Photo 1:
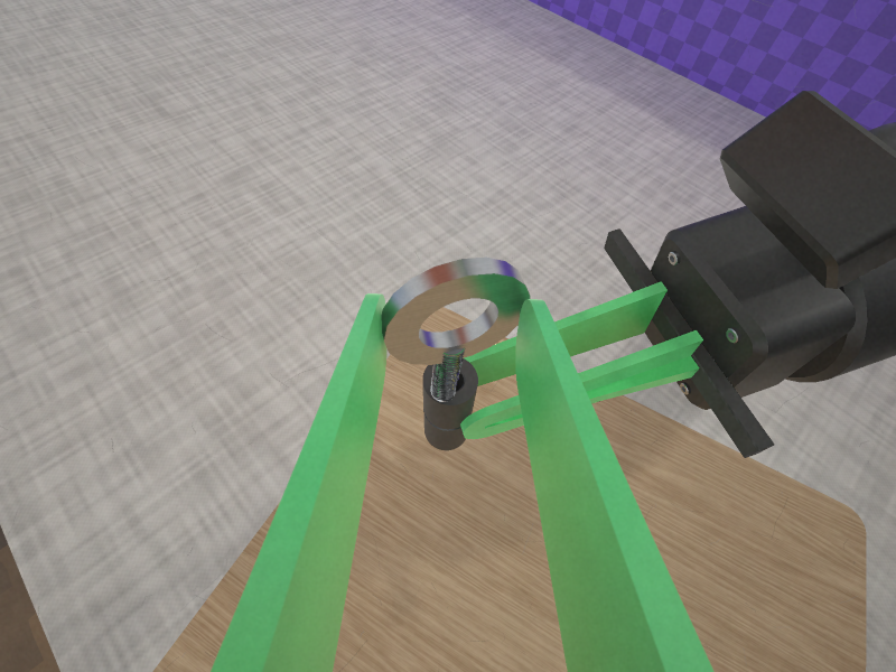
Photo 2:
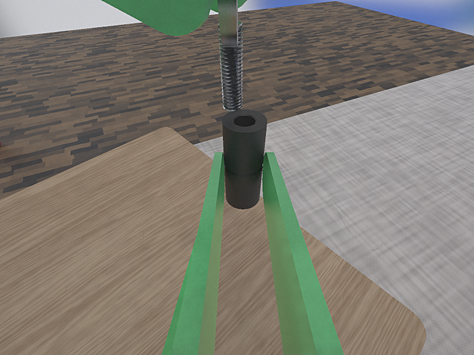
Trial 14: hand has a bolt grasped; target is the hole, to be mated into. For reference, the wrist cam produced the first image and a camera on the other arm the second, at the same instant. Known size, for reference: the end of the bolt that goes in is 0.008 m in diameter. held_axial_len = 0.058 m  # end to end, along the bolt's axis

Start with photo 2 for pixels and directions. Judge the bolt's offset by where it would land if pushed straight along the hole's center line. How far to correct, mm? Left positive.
-4.8 mm
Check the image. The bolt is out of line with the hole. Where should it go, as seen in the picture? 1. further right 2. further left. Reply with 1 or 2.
1
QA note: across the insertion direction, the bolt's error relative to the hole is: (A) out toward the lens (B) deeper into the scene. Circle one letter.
B
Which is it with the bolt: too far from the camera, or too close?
Too far from the camera, 4.1 mm.
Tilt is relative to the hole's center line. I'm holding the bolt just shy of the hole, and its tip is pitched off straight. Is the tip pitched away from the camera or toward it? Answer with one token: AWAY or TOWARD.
AWAY
